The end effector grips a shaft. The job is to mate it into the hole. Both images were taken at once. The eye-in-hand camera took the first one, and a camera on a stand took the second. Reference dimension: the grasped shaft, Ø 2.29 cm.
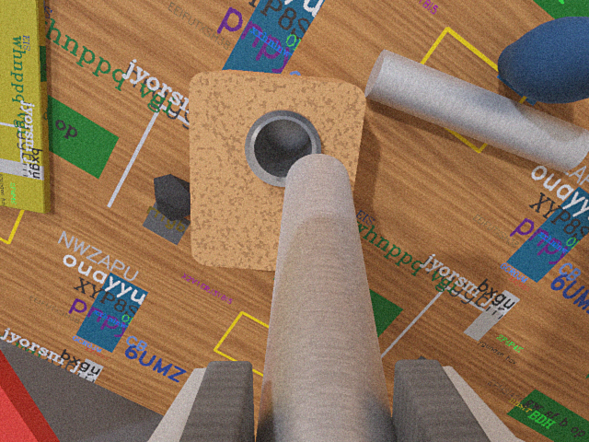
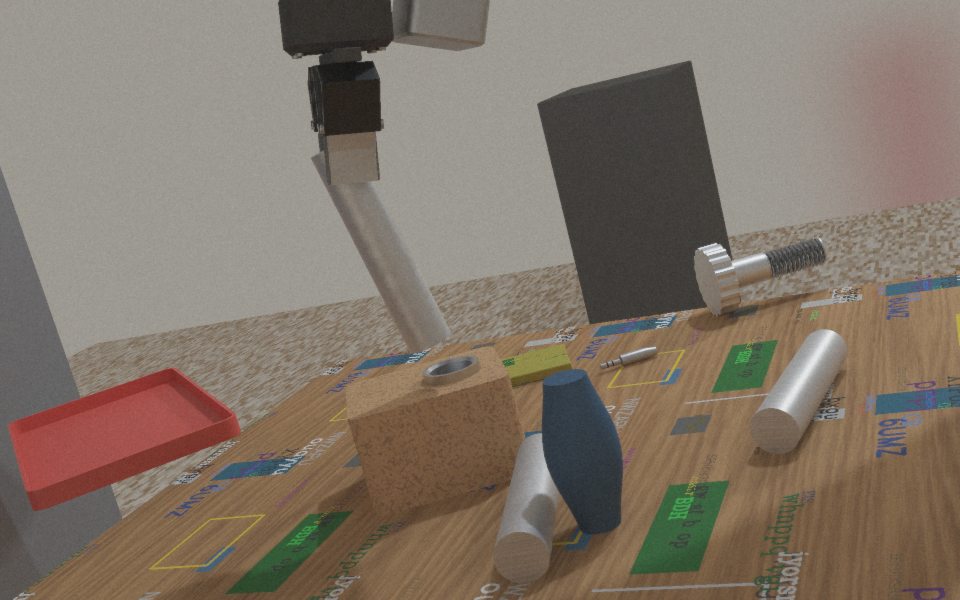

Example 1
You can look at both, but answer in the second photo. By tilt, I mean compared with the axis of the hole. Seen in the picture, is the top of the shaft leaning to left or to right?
left
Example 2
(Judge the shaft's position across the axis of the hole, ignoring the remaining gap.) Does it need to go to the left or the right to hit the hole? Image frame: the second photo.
right
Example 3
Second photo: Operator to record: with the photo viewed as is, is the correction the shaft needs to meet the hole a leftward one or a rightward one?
Rightward
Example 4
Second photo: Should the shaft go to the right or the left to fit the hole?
It should go to the right.
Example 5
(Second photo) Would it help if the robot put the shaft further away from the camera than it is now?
Yes
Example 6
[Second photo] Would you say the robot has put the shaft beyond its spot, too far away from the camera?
No
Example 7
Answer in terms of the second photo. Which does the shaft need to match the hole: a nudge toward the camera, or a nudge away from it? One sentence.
It needs a nudge away from the camera.
